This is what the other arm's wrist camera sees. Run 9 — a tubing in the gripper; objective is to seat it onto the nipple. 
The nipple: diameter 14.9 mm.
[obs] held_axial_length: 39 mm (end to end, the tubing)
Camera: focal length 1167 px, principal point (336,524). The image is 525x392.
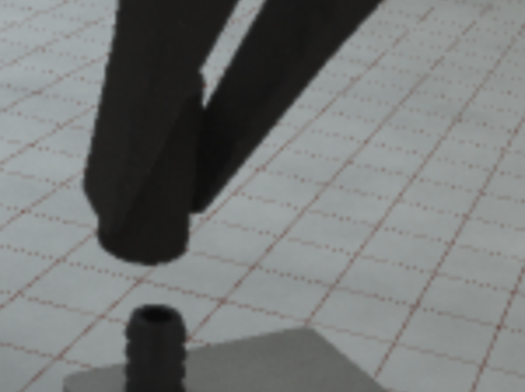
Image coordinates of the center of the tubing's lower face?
(142,240)

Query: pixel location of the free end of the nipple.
(156,315)

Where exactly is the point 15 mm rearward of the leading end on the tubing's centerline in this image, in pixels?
(147,181)

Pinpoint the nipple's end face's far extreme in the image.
(156,304)

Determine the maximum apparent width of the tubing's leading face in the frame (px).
91 px

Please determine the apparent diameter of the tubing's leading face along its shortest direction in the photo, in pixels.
49 px

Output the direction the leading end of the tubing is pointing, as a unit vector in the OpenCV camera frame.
[-0.18, 0.69, 0.70]

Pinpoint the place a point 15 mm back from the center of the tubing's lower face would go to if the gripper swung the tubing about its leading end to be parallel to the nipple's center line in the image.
(143,176)

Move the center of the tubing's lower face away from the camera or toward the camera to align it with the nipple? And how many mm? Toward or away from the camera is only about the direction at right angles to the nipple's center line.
toward, 5 mm

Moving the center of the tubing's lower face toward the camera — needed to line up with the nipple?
yes

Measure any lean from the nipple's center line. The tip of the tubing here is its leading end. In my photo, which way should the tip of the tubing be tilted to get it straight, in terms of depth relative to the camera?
Toward the camera

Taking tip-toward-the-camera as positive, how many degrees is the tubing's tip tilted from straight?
-8 degrees
